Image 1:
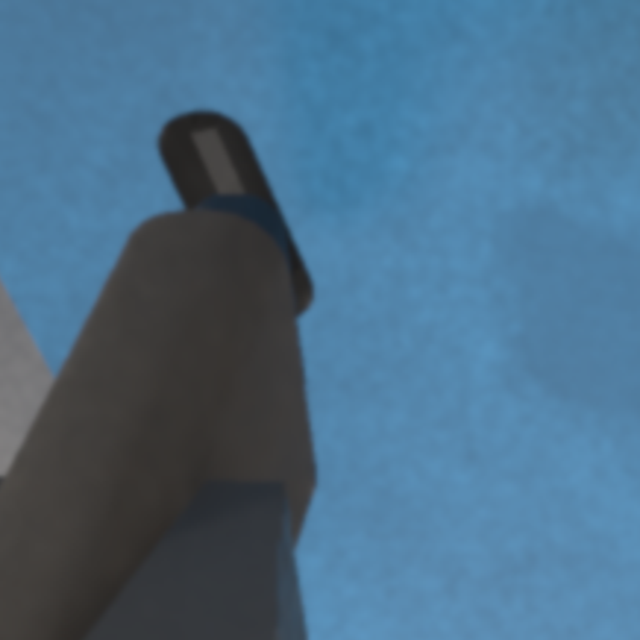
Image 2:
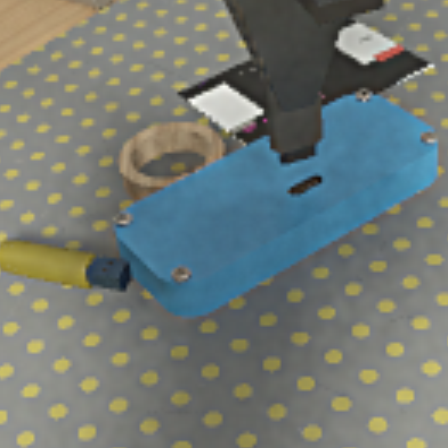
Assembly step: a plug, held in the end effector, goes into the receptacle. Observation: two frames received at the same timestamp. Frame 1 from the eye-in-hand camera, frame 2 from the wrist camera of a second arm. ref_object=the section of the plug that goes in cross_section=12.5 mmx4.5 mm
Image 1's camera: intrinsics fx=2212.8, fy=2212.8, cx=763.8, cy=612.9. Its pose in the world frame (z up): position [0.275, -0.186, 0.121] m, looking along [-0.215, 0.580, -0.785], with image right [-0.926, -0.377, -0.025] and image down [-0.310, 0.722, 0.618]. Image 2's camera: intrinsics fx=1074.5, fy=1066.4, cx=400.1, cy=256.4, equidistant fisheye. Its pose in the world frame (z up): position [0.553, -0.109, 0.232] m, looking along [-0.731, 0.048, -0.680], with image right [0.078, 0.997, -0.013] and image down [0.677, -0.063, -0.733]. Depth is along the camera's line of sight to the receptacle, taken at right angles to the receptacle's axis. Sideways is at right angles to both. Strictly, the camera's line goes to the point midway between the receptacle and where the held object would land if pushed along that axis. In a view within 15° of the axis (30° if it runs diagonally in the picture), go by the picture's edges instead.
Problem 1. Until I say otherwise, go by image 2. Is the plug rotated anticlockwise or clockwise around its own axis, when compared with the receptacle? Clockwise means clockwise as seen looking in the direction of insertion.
clockwise
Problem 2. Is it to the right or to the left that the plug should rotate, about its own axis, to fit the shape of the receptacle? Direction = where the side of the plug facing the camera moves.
right
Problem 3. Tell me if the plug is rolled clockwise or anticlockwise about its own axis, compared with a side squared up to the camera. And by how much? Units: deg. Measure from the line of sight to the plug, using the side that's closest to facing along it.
Unclear from this view: somewhere between 3° clockwise and 31° anticlockwise. A closer look or another angle would help.
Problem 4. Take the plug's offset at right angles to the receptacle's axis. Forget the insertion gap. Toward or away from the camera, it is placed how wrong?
Too far away from the camera
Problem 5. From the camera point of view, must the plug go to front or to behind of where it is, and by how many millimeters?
To front, 2.5 mm
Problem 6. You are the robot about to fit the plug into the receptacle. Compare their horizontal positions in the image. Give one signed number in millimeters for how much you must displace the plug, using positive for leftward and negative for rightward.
-1.5 mm
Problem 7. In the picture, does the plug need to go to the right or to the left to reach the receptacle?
It needs to go to the right.
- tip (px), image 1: (251, 302)
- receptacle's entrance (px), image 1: (237, 220)
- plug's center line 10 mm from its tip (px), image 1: (207, 411)
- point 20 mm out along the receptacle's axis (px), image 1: (147, 424)
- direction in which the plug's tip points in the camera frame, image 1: [0.02, -0.62, 0.79]
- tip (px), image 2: (298, 157)
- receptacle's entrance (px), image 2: (305, 185)
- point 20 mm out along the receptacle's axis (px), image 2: (301, 135)
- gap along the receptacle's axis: 9.8 mm
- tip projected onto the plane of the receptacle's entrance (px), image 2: (300, 181)
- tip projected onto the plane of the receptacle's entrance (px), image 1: (289, 210)
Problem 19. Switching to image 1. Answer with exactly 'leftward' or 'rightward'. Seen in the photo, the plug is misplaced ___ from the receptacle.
rightward
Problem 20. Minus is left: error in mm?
2.3 mm
